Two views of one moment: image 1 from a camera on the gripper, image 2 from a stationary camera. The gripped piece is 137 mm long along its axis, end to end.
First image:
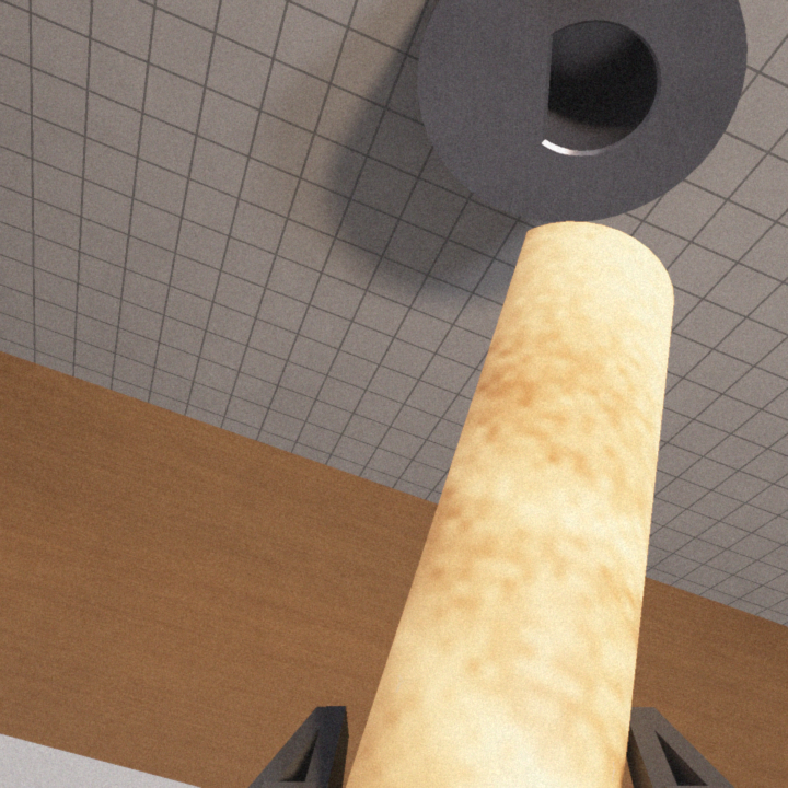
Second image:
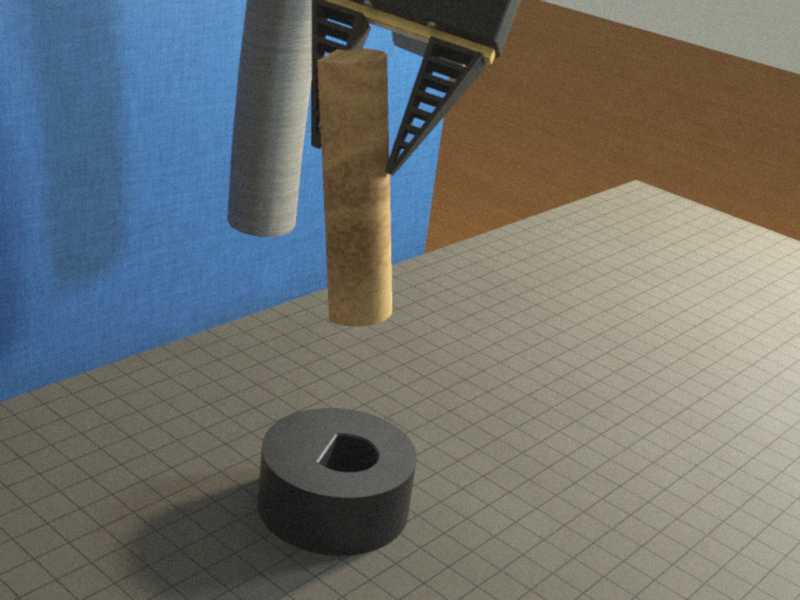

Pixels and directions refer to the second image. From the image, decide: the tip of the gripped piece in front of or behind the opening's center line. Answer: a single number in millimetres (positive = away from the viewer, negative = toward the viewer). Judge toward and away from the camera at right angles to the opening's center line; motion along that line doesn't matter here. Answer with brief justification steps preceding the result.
The second image: tip at [357, 311], opening at [345, 452]
The first image: tip at [576, 299], opening at [587, 92]
Let g be the gap along the axis, d the offset away from the second image's camera, and s the offset to the right in the second image
s ≈ -2.4 mm
In the second image it looks 75.1 mm out along the axis: 0.82 g + 0.57 d = 75.1
In the first image it looks 38.9 mm out along the axis: 0.44 g - 0.88 d - 0.15 s = 38.9
Solving: g = 90.6 mm, d = 1.5 mm
Answer: 1.5
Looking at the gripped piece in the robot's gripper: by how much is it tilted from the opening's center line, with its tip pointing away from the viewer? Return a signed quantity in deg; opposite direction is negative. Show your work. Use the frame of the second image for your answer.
If it were straight, the gripped piece would be seen about 63° from end-on
It's seen about 66° from end-on
Its rear end leans 66 - 63 = 3° away from the viewer, so its tip points toward the viewer
Answer: -3
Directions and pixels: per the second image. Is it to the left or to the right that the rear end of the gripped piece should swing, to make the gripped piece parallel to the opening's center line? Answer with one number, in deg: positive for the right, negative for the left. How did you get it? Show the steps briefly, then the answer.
Tip at [357, 311]
50 mm back along its center line: [354, 224]
If it were straight, that would be at [367, 226]
The difference has a component of 13.0 px to the left
At about 1.93 px/mm, that's 13.0 / 1.93 = 6.7 mm
Its rear end leans asin(6.7 / 50) = 8° that way, so its tip points to the right
Answer: 8
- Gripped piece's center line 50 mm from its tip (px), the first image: [529, 499]
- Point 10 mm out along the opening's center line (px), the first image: [587, 109]
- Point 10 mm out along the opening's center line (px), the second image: [347, 437]
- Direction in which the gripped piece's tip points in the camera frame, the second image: [0.01, 0.91, 0.41]
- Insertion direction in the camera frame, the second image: [-0.12, 0.88, 0.45]
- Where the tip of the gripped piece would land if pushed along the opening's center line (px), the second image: [341, 450]
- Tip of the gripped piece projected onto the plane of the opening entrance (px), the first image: [577, 89]
